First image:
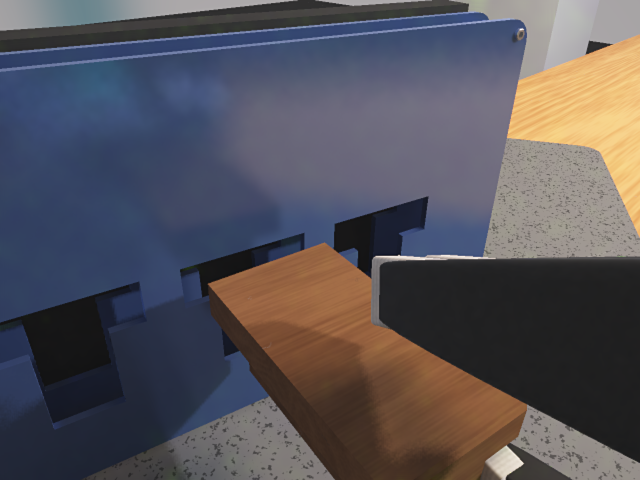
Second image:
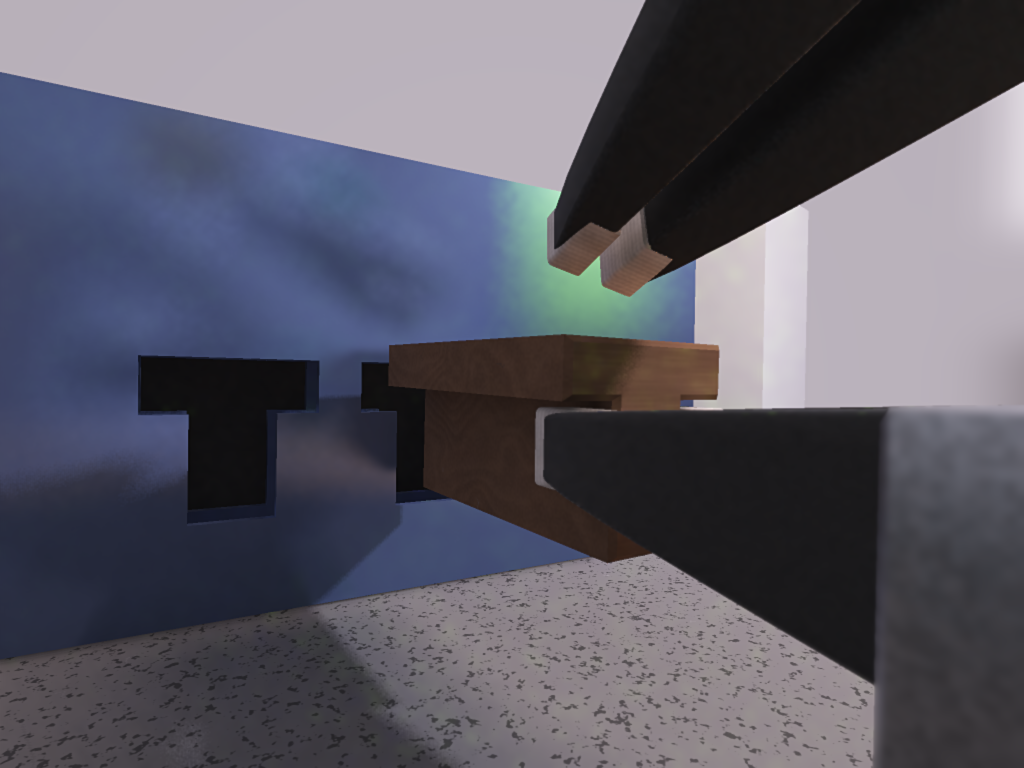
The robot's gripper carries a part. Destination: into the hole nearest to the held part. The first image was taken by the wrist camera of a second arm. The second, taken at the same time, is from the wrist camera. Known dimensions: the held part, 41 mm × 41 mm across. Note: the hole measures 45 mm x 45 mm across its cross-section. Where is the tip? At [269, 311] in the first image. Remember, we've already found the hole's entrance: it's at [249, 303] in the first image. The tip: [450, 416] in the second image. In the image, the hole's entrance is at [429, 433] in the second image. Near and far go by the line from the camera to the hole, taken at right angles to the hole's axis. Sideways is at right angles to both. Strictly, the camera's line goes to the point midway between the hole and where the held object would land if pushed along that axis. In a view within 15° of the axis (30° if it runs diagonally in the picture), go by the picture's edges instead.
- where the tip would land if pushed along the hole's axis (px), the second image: [431, 413]

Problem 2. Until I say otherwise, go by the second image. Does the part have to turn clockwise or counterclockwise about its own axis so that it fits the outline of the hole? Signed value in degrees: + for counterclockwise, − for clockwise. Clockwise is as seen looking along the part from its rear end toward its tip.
0

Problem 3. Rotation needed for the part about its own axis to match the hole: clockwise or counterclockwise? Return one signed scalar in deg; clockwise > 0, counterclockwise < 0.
0
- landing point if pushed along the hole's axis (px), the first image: [250, 288]
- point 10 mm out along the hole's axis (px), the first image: [262, 319]

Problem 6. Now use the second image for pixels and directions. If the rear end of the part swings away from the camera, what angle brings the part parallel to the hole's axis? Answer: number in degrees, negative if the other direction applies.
-3
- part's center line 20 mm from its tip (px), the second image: [484, 421]
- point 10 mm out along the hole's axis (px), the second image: [441, 435]
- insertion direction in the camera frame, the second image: [-0.51, -0.01, 0.86]
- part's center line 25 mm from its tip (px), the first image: [312, 357]

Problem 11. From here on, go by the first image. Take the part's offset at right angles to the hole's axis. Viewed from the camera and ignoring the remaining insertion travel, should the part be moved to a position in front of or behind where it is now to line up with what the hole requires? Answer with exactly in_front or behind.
behind

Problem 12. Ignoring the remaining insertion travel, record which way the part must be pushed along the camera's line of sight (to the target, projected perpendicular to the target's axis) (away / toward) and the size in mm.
Away, 5.5 mm
